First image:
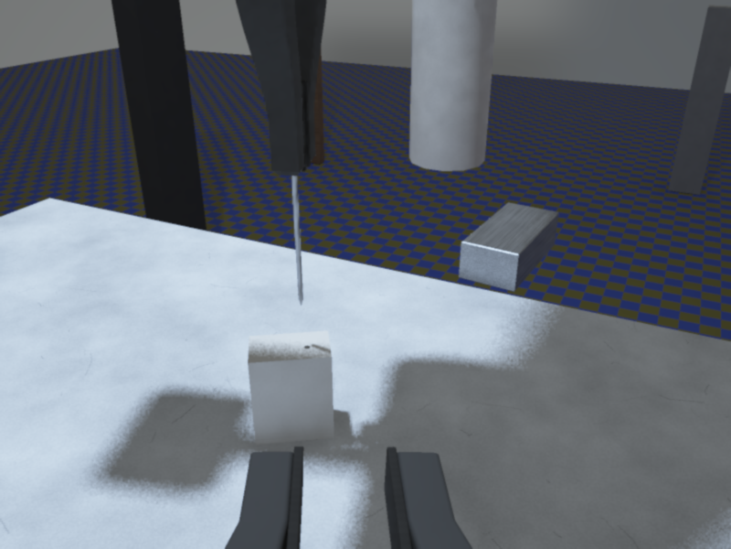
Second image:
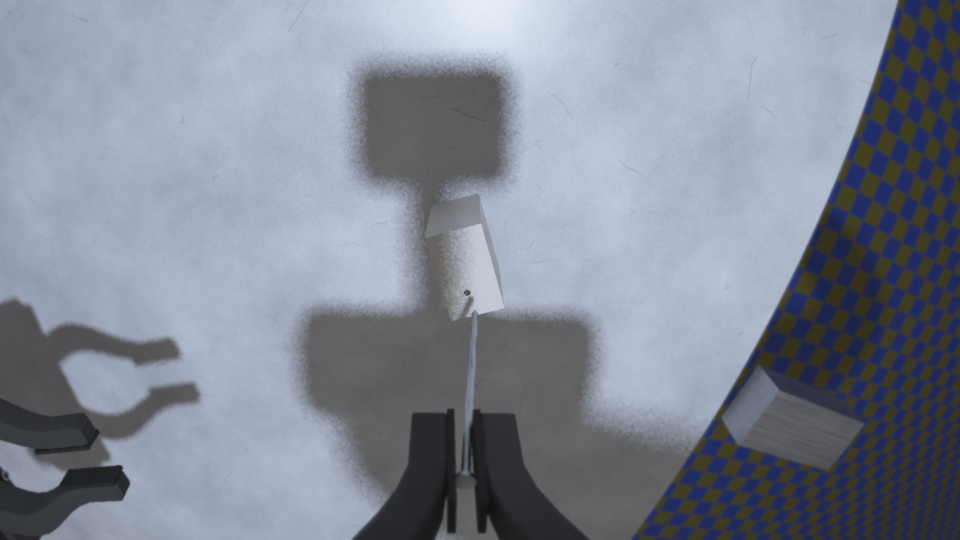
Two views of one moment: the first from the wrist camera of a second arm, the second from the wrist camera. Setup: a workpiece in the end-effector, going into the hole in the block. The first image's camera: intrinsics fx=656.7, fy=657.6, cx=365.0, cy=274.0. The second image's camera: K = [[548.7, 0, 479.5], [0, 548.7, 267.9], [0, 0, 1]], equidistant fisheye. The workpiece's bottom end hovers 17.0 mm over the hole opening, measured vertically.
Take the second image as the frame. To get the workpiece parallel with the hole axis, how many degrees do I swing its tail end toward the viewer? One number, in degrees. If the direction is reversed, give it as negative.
0.4

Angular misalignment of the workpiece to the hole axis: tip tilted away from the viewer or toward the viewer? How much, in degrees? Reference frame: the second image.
0.4 degrees toward

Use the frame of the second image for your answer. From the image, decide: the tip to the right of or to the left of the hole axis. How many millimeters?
2.4 mm right

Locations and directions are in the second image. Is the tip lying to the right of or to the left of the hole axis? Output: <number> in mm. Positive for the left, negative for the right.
-2.4

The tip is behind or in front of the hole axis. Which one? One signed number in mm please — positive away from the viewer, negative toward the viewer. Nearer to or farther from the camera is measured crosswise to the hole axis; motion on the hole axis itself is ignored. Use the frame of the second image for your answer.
-2.1

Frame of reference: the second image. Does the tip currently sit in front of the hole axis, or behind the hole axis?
in front
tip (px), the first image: (301, 305)
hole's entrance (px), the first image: (307, 346)
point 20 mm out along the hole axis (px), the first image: (305, 301)
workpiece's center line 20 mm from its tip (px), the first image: (298, 258)
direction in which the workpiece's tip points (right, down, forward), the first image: [0.00, 0.87, 0.49]
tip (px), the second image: (475, 309)
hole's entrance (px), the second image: (467, 293)
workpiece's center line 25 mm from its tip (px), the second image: (472, 351)
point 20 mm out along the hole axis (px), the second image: (467, 320)
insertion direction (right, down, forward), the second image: [-0.02, -0.38, 0.92]
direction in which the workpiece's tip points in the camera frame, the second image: [0.02, -0.39, 0.92]
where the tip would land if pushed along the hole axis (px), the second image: (474, 287)
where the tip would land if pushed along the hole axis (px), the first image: (303, 343)
